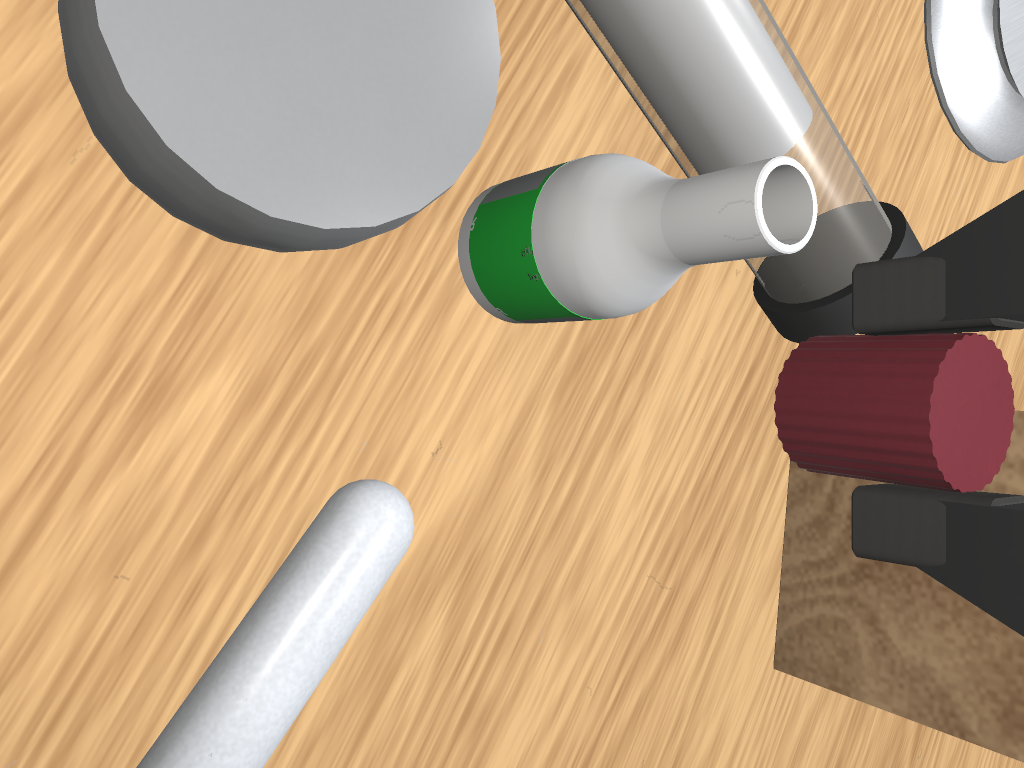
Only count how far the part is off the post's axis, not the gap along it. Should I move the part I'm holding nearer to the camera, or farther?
I should move it nearer.
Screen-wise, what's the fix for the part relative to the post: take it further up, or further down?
Take it further up on the screen.
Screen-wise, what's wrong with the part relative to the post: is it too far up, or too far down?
It's too far down on the screen.
